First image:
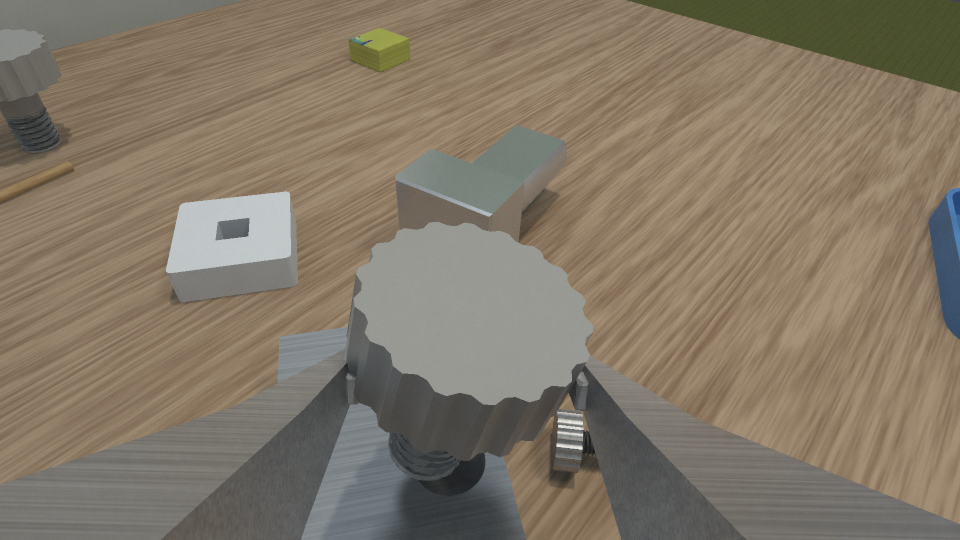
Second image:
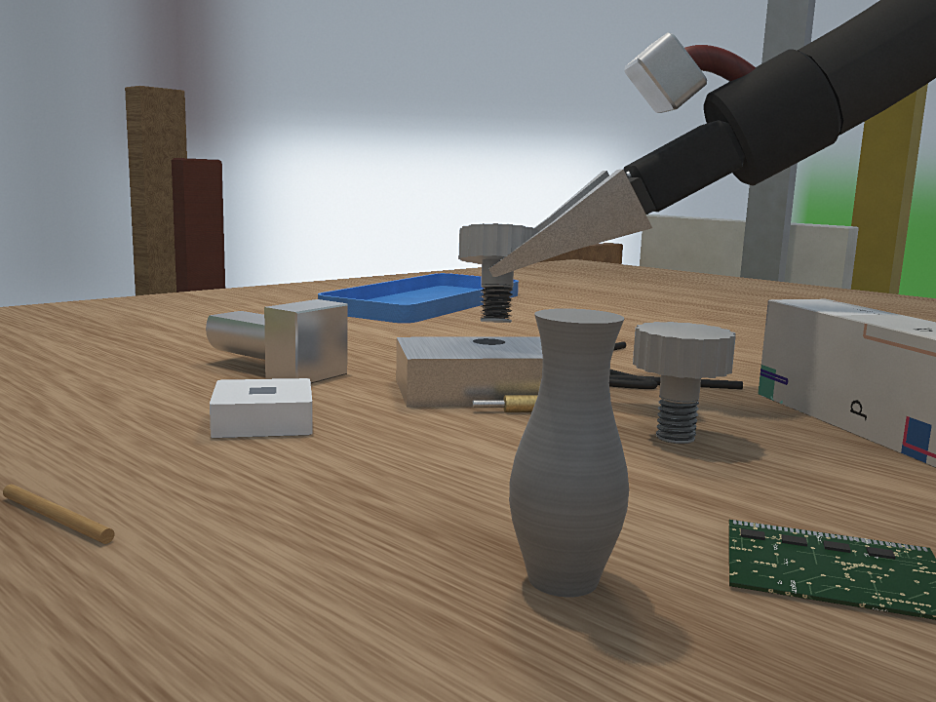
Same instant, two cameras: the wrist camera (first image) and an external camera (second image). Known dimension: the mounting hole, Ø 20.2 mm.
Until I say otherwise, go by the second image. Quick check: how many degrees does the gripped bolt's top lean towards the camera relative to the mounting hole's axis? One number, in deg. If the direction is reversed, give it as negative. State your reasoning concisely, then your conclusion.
If it were straight, the gripped bolt would be seen about 80° from end-on
It's seen about 93° from end-on
Its top leans 93 - 80 = 13° further from the camera, so its lower end points nearer to the camera
Final answer: -13

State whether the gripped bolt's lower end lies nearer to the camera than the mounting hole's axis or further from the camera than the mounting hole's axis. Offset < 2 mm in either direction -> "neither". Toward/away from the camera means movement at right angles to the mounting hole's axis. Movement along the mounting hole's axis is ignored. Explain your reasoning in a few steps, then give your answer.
The second image: lower end at (495, 321), mounting hole at (489, 341)
The first image: lower end at (424, 446), mounting hole at (449, 460)
Let g be the gap along the axis, d the offset away from the second image's camera, and s the offset to the right in the second image
s ≈ 3.6 mm
In the second image it looks 12.1 mm out along the axis: 0.98 g + 0.19 d = 12.1
In the first image it looks -6.3 mm across the axis (right is positive): 1.0 d - 0.04 s = -6.3
Solving: g = 13.5 mm, d = -6.2 mm
Final answer: nearer
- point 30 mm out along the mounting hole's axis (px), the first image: (449, 397)
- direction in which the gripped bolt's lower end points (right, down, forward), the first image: [-0.25, 0.72, 0.65]
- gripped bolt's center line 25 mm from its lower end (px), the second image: (497, 280)
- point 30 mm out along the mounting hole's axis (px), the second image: (490, 293)
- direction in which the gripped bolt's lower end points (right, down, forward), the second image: [-0.04, 1.00, -0.01]
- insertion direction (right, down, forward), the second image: [-0.03, 0.98, 0.21]
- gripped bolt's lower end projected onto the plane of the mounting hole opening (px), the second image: (494, 343)
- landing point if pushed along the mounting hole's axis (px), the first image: (426, 472)

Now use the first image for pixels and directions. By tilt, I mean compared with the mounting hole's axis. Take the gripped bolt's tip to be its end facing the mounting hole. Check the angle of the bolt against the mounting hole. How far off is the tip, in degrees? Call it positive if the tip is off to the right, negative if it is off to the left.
-12°

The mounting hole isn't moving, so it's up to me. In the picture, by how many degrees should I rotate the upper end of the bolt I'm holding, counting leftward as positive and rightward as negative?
12°
